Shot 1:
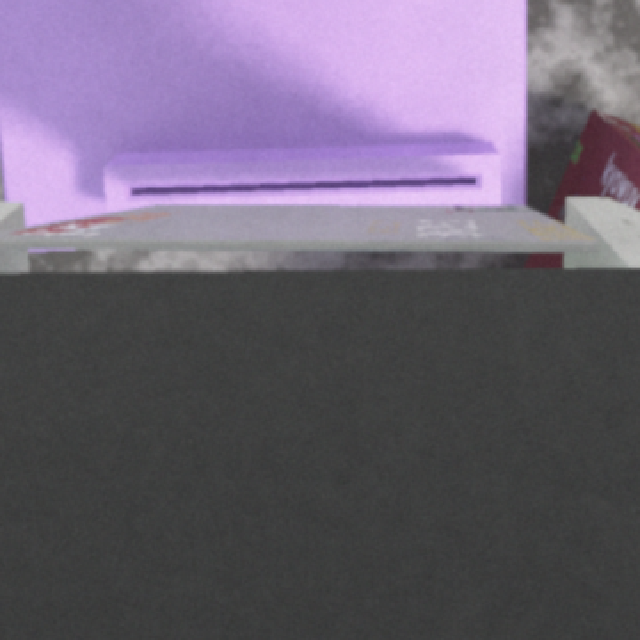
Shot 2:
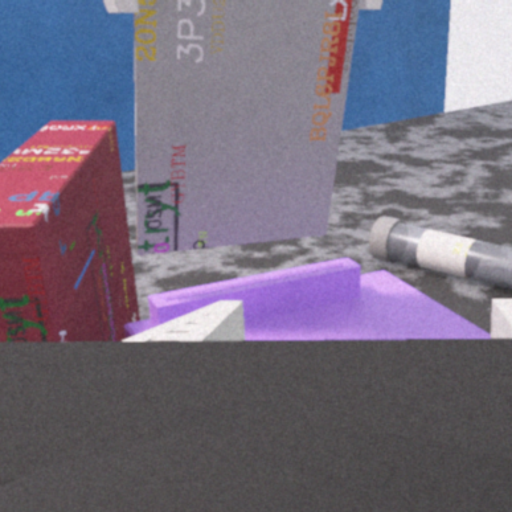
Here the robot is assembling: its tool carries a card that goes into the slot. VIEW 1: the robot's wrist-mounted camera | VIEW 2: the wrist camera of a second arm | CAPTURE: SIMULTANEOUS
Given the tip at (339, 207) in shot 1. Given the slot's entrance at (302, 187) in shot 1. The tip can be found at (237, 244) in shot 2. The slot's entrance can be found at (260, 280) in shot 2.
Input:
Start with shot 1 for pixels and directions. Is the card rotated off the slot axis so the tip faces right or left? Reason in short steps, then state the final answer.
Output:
Tip at (339, 207)
50 mm back along its center line: (310, 224)
If it were straight, that would be at (333, 311)
The difference has a component of 23.2 px left
At about 9.04 px/mm, that's 23.2 / 9.04 = 2.6 mm
Its rear end leans asin(2.6 / 50) = 3° that way, so its tip points right
Final answer: right
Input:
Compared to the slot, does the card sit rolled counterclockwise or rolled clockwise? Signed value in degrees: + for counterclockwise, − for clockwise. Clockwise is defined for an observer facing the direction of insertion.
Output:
-2
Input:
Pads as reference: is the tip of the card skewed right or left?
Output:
right
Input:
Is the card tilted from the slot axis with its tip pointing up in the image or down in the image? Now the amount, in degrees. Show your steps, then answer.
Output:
Tip at (339, 207)
50 mm back along its center line: (310, 224)
If it were straight, that would be at (333, 311)
The difference has a component of 84.1 px up in the image
At about 8.7 px/mm, that's 84.1 / 8.7 = 9.7 mm
Its rear end leans asin(9.7 / 50) = 11° that way, so its tip points down in the image
Final answer: down, 11°
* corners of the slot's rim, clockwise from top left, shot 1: (135, 188), (470, 177), (470, 185), (135, 196)
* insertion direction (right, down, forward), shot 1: [0.00, -0.25, 0.97]
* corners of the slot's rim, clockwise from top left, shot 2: (169, 297), (339, 263), (341, 265), (170, 299)
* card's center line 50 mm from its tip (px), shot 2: (250, 60)
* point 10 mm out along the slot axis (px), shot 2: (259, 247)
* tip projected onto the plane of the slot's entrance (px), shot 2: (240, 283)
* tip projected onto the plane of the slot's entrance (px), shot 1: (340, 190)
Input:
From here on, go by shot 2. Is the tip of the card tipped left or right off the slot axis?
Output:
left
